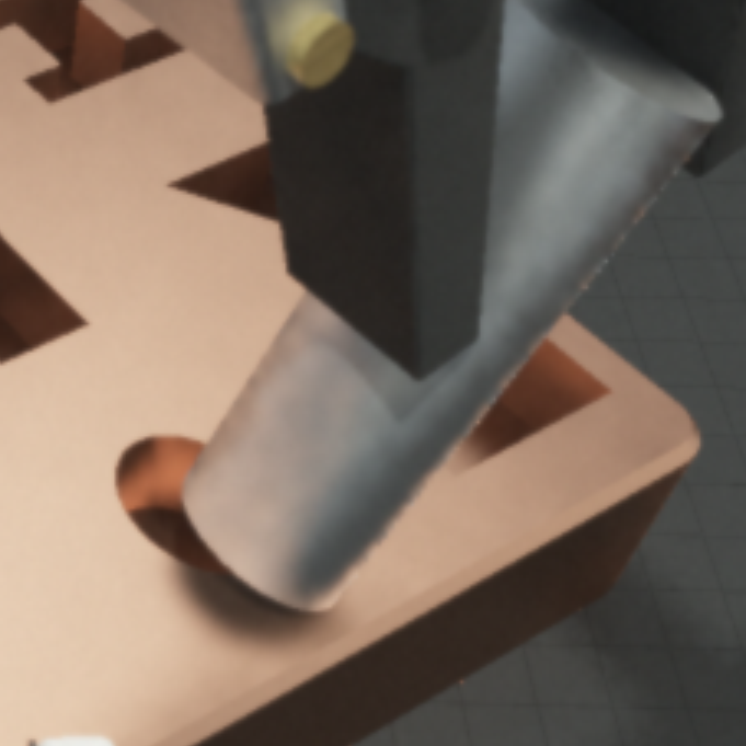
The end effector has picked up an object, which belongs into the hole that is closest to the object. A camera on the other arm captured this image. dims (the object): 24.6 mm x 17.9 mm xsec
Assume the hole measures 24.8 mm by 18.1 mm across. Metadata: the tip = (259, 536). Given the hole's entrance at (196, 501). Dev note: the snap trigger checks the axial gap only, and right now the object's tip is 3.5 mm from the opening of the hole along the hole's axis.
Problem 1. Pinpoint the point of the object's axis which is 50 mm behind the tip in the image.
(511, 186)
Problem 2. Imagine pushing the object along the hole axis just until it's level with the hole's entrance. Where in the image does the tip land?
(254, 554)
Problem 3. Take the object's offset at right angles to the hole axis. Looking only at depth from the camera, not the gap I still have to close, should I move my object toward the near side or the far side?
Toward the far side.
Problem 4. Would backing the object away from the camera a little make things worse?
No
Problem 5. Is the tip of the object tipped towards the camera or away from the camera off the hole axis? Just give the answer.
Towards
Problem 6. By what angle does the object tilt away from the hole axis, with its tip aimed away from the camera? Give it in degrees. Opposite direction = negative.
-15
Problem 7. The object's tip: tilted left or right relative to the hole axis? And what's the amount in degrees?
Left, 16 degrees
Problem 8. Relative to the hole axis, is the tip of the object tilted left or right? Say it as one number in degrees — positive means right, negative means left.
-16
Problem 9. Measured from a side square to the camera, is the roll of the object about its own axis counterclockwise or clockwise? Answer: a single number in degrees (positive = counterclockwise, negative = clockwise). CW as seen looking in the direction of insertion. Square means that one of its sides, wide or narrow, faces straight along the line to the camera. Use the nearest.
-25
